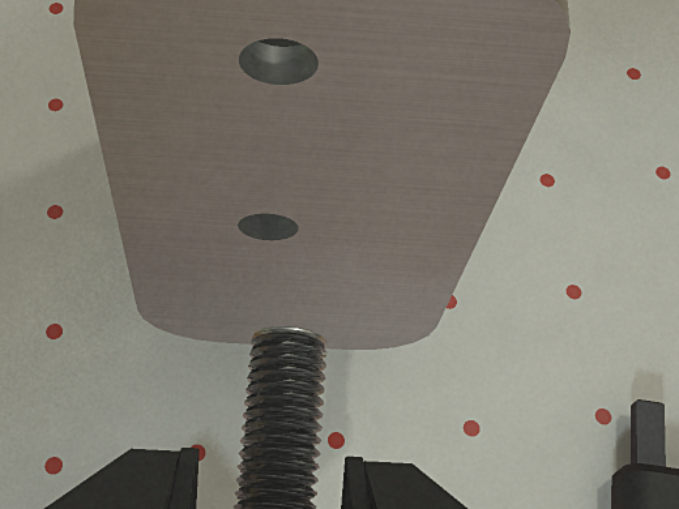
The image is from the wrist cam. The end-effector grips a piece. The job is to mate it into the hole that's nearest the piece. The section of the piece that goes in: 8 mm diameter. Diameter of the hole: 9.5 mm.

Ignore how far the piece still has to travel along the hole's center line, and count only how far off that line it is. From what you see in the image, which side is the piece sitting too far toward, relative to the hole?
The right

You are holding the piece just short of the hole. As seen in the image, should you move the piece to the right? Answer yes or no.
No

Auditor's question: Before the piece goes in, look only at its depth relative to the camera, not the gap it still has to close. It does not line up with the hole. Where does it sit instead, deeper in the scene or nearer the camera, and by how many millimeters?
Nearer the camera, 1.8 mm

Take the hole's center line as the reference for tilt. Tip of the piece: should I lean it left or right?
Left.

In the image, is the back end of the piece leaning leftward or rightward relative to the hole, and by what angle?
Leftward, 2.1°
